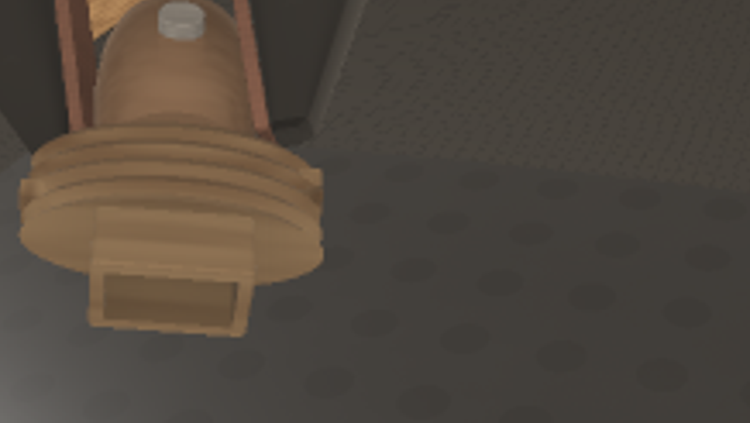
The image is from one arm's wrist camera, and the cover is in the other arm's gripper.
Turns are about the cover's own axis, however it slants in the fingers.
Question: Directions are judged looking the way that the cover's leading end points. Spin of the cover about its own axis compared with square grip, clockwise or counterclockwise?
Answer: Counterclockwise
